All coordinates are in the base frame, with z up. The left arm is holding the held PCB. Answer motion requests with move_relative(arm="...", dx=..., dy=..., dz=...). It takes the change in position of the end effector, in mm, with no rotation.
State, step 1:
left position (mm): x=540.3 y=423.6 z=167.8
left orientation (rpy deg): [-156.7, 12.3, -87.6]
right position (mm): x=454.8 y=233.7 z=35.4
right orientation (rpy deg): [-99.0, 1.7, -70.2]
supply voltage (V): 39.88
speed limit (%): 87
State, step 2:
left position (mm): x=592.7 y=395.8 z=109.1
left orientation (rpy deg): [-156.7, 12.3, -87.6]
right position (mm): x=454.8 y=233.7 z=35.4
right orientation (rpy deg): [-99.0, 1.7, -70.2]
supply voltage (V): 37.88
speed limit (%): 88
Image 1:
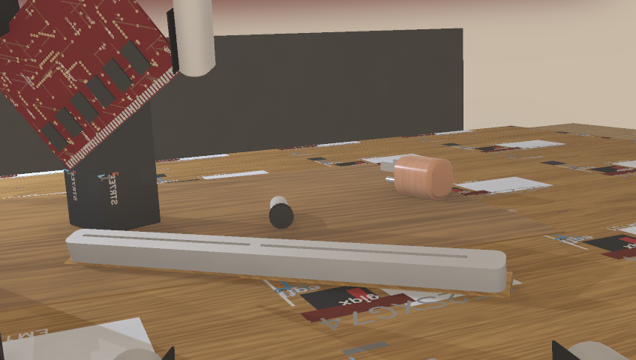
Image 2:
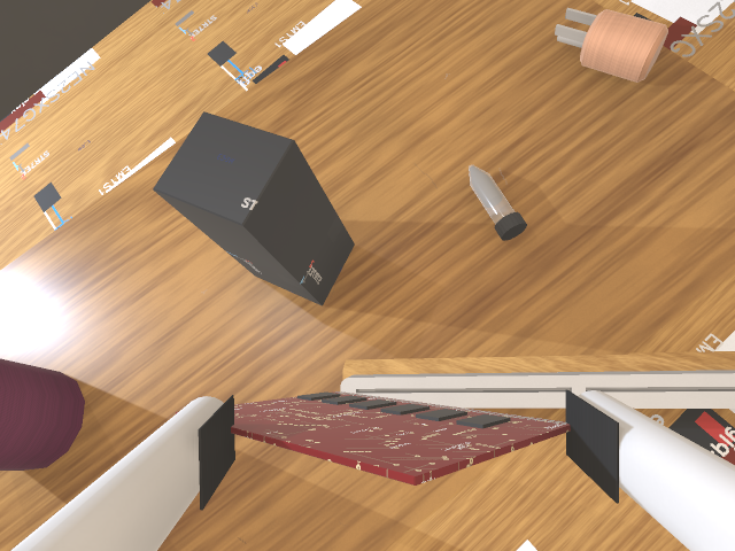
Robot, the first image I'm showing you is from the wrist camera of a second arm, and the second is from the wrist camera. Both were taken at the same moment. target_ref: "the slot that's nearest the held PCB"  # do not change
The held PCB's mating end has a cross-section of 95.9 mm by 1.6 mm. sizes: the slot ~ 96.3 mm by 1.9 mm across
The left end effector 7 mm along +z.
move_relative(arm="left", dx=0.0, dy=0.0, dz=7.0)
